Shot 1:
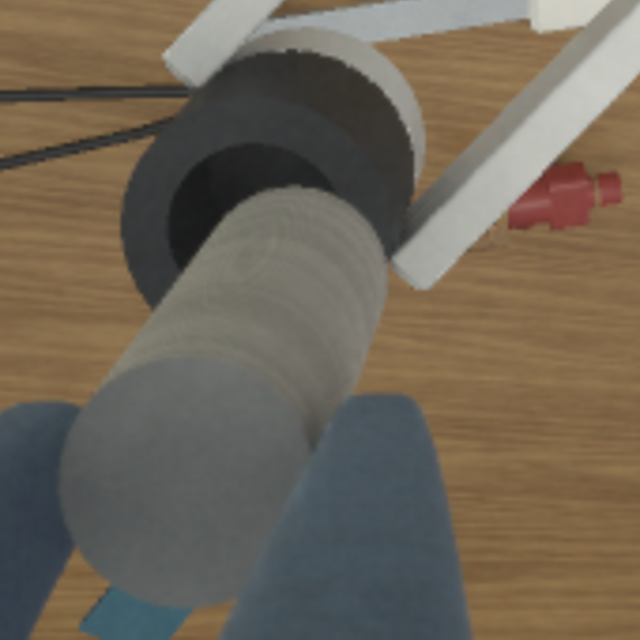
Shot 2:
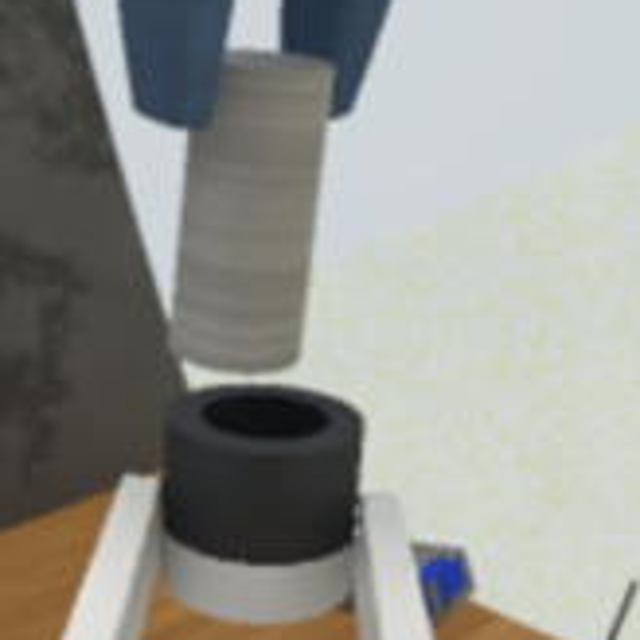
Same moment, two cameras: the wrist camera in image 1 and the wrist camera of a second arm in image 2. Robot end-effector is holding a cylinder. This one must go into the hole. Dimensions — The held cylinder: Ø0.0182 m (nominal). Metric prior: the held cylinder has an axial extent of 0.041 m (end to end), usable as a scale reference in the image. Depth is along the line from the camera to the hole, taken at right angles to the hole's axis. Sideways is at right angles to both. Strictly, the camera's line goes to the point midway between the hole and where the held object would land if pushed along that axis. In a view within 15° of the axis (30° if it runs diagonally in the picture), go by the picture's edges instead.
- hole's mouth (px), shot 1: (256, 229)
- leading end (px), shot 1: (294, 279)
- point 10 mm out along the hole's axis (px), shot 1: (233, 270)
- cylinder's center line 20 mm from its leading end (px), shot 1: (249, 364)
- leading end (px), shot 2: (234, 348)
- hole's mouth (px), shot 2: (265, 416)
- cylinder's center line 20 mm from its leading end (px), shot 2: (248, 211)
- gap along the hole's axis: 11.3 mm
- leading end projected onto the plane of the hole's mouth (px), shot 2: (230, 423)
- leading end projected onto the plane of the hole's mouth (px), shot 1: (316, 232)
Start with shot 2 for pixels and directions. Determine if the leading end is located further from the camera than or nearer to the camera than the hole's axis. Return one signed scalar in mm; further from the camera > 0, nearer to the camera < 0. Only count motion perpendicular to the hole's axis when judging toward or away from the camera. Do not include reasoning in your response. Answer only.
-4.0
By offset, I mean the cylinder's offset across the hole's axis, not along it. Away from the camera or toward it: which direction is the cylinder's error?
Toward the camera.
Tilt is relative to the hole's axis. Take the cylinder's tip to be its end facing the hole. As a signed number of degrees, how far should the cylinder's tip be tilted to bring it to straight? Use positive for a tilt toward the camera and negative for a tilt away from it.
+4°
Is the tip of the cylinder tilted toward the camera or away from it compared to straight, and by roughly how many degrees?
Away from the camera, 4°
